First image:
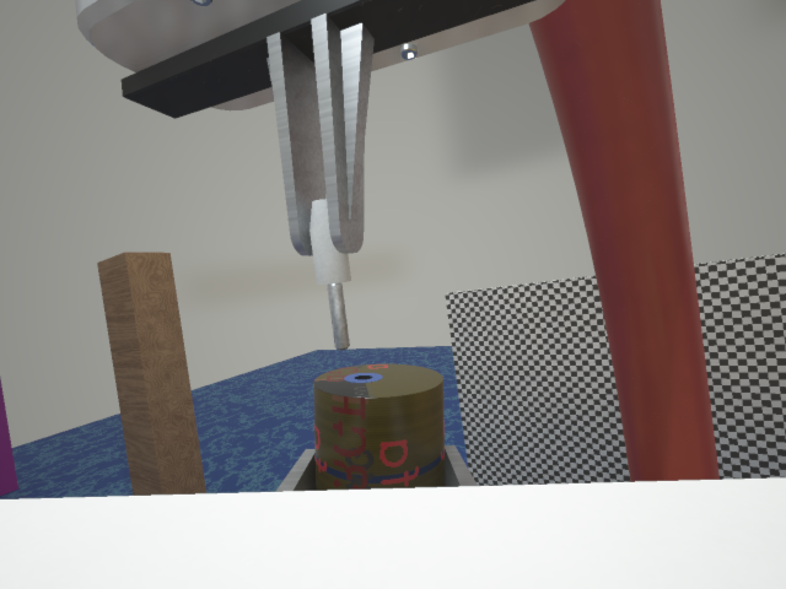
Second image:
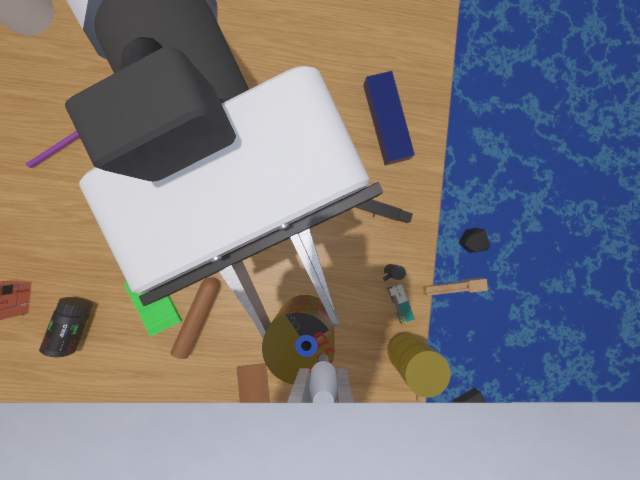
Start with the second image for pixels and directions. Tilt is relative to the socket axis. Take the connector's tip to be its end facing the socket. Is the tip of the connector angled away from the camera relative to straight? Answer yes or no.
yes

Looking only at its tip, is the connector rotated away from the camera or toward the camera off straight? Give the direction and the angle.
Away from the camera, 8°

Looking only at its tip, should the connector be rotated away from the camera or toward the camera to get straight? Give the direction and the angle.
Toward the camera, 8°

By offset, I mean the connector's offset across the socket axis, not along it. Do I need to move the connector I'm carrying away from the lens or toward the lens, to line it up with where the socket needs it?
I need to move it toward the lens.

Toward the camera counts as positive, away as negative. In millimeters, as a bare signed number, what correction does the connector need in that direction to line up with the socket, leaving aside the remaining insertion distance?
1.5

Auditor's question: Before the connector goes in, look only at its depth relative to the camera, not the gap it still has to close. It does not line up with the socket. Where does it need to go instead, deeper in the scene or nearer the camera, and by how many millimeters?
Nearer the camera, 1.5 mm

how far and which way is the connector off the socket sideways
8.0 mm right
